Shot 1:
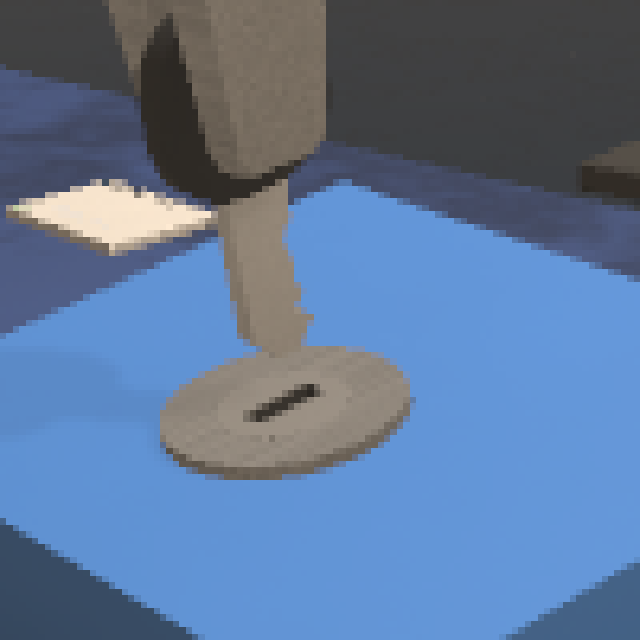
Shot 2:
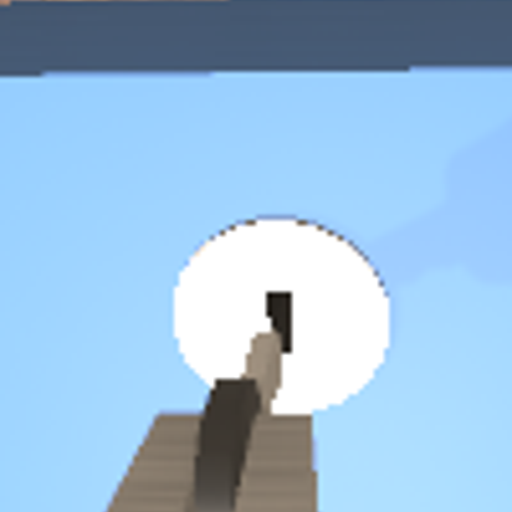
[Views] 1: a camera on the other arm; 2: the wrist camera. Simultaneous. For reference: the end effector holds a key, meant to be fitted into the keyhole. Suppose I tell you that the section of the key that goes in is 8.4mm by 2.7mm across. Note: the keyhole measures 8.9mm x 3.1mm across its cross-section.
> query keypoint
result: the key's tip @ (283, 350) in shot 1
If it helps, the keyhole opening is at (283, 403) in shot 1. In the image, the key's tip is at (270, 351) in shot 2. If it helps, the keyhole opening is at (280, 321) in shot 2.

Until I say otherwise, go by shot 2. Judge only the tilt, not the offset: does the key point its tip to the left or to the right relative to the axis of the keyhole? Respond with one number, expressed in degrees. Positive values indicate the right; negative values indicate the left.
1.6
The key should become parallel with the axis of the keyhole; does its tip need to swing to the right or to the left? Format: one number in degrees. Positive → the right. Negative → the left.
-1.6
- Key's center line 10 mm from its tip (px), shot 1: (267, 265)
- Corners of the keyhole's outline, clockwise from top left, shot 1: (241, 416), (306, 383), (325, 391), (259, 424)
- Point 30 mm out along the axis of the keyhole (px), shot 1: (236, 141)
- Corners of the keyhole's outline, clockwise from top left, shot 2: (265, 289), (291, 289), (295, 352), (270, 352)
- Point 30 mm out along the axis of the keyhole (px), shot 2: (251, 455)
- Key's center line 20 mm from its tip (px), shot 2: (246, 437)
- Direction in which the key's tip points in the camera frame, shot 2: [0.01, -0.30, 0.95]
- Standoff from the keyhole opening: 6.1 mm
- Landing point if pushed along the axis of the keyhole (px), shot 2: (276, 326)
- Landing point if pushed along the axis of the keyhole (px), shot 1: (292, 402)
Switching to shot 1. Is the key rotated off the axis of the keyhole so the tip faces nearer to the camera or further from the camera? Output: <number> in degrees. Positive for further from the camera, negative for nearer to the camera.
1.9
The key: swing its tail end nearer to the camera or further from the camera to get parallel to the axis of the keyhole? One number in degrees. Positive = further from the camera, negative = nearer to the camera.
1.9
